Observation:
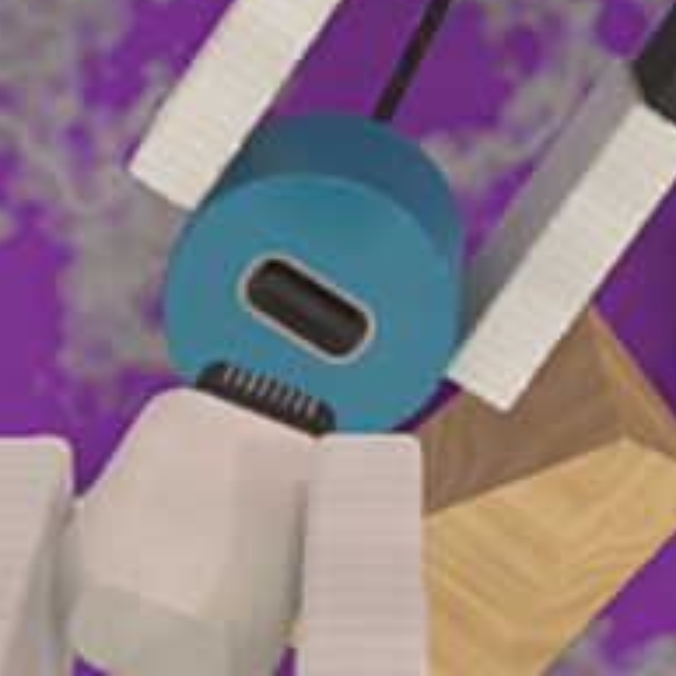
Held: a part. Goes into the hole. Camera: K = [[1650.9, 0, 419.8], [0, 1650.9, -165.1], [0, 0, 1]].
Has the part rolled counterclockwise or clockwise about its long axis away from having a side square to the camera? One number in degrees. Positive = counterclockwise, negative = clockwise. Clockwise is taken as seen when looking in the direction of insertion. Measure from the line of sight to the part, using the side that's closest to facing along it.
7
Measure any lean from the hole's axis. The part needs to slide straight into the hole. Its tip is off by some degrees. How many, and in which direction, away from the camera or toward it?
2 degrees, away from the camera.
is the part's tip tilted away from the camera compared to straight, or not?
yes
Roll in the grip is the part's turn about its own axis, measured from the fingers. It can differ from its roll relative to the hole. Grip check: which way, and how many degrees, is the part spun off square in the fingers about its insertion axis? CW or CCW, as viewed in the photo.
CW 19°
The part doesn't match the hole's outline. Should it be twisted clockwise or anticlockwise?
clockwise
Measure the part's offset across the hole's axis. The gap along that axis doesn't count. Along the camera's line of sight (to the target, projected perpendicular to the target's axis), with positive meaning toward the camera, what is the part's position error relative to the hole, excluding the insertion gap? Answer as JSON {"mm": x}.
{"mm": 2}
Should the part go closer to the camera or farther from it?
Farther
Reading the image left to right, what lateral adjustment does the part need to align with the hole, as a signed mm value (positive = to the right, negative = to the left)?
+2 mm
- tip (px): (265, 409)
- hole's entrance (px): (306, 308)
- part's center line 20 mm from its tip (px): (213, 513)
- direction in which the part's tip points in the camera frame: [0.16, -0.15, 0.98]
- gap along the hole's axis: 26 mm
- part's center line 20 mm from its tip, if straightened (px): (233, 526)
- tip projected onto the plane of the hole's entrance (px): (297, 292)
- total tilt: 7 degrees
